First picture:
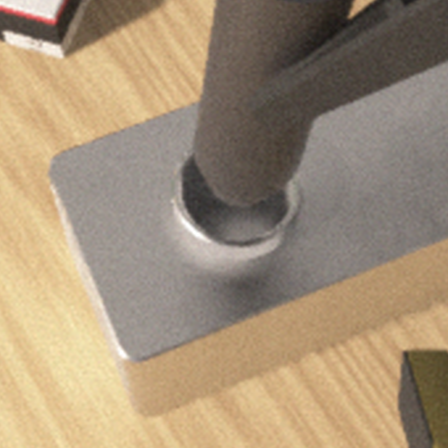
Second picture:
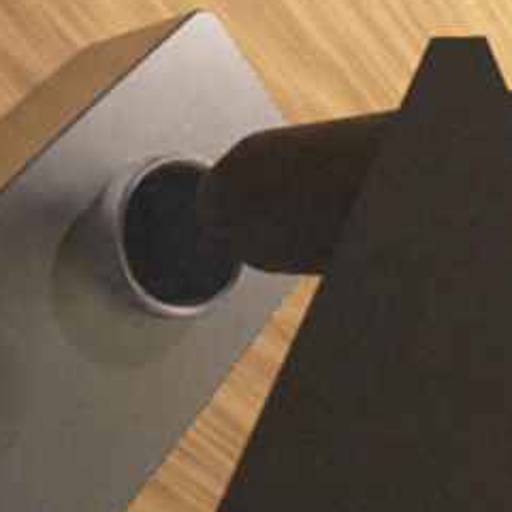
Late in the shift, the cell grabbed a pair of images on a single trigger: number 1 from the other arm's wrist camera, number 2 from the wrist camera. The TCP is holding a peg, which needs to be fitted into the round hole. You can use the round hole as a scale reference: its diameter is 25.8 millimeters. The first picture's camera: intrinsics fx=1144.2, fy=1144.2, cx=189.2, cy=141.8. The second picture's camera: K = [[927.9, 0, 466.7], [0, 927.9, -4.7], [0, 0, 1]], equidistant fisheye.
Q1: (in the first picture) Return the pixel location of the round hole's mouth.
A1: (237, 187)
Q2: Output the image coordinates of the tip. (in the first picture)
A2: (240, 178)
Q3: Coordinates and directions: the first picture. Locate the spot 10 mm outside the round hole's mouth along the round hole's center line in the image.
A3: (237, 167)
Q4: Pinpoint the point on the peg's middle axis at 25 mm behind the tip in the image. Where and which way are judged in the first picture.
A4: (254, 121)
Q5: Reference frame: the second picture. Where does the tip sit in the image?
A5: (229, 203)
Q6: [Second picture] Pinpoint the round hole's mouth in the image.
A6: (186, 236)
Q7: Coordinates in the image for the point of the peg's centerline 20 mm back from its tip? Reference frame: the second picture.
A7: (301, 200)
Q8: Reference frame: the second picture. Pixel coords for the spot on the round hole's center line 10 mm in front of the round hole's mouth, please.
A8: (220, 236)
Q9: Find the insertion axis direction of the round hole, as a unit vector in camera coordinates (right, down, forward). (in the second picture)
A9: [-0.79, 0.20, 0.58]
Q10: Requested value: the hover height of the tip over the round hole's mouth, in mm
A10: 16
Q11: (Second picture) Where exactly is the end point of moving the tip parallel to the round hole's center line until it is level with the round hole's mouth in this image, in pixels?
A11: (175, 206)
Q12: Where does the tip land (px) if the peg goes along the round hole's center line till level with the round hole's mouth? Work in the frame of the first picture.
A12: (239, 210)
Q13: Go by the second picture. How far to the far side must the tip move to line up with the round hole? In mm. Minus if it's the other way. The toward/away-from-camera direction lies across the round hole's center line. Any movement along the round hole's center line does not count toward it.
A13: +2
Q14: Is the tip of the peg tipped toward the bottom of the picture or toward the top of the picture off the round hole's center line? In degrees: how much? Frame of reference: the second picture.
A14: 0.8° up
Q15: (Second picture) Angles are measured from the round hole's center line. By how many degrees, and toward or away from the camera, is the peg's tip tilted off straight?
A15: 5.6 degrees, away from the camera.
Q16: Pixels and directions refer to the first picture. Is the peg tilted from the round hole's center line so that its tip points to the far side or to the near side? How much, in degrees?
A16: 0.7° to the far side
